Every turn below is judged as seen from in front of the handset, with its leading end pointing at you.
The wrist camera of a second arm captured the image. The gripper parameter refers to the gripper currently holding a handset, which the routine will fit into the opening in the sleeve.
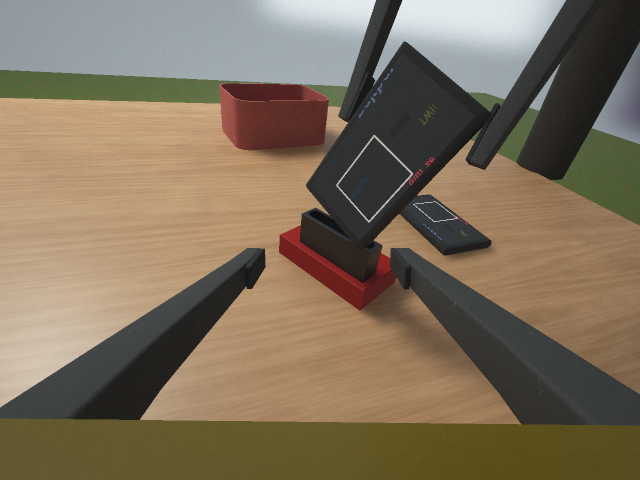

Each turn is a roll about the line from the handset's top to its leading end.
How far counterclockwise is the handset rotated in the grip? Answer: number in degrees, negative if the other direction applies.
-2.9
